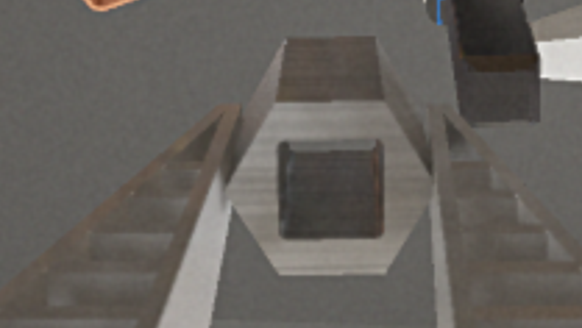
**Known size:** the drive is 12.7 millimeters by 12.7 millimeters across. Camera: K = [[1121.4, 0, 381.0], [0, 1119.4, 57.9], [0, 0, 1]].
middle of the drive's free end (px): [501, 97]
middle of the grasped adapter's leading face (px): [331, 109]
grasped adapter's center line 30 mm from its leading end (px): [331, 184]
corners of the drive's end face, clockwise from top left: [468, 67], [535, 65], [534, 125], [468, 127]
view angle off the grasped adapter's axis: 18 deg
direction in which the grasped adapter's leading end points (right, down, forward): [-0.04, -0.27, 0.96]
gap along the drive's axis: 8.6 mm
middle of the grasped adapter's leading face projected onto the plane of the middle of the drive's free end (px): [334, 85]
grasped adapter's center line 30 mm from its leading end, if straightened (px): [322, 214]
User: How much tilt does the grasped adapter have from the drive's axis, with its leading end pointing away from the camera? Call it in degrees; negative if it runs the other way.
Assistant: 8
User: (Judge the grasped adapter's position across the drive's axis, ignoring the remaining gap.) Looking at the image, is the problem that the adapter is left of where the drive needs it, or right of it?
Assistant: It's left of it.
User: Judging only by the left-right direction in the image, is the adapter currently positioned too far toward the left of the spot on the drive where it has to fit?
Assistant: Yes
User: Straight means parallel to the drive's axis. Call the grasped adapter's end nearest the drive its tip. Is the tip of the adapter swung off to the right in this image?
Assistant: No.
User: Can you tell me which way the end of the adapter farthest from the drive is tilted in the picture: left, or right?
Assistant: Right
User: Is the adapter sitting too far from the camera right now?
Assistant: No
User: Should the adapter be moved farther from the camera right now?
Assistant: Yes
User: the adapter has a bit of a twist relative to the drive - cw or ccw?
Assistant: cw
